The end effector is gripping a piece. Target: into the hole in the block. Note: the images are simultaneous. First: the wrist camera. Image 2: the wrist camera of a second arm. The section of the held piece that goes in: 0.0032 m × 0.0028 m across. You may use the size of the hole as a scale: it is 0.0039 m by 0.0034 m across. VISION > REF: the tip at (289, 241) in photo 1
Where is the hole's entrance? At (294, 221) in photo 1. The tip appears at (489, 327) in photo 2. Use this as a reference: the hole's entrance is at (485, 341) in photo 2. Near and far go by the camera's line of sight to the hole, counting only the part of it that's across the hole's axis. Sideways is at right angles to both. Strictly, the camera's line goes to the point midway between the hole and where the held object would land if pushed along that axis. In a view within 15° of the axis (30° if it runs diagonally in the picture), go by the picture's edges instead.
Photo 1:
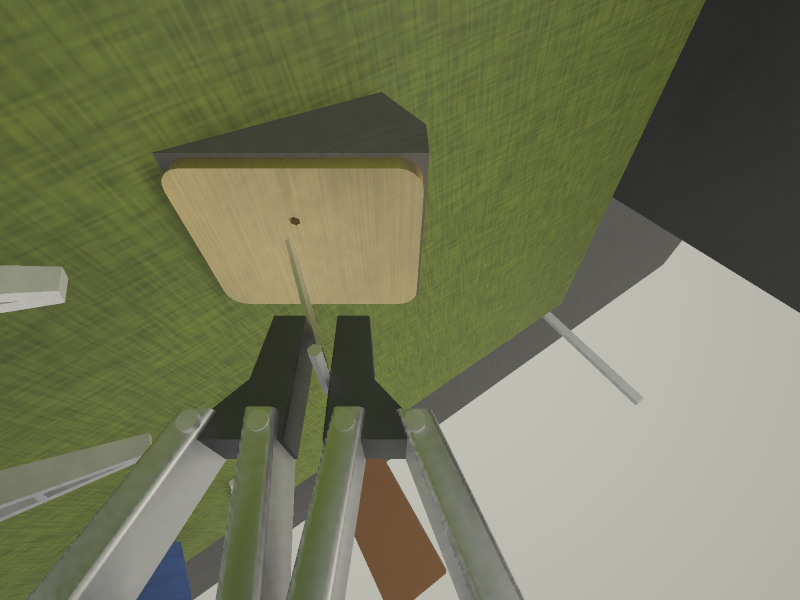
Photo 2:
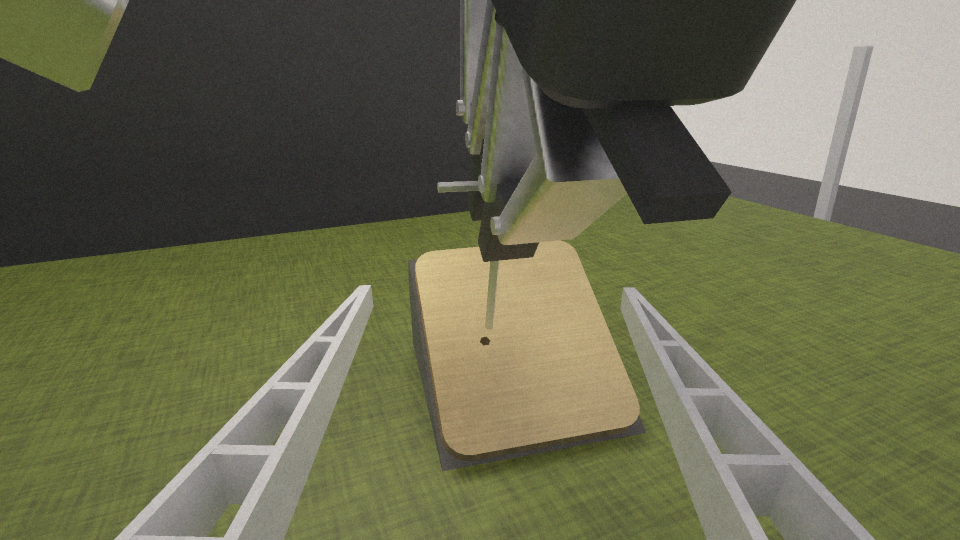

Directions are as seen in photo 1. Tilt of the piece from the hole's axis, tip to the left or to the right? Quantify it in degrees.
Left, 19 degrees
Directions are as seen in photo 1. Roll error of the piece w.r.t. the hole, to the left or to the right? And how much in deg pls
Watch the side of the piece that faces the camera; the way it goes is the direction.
Can't tell exactly from this view: probably between 8 degrees left and 20 degrees right. A closer look or another angle would help.
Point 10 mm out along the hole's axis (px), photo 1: (289, 240)
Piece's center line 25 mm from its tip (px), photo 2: (494, 268)
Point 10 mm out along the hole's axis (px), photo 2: (488, 327)
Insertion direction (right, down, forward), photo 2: [-0.11, 0.60, 0.79]
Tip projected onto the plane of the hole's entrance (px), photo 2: (485, 340)
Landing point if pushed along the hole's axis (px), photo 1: (294, 222)
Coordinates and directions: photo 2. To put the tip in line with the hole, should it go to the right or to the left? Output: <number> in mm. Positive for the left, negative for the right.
0.3
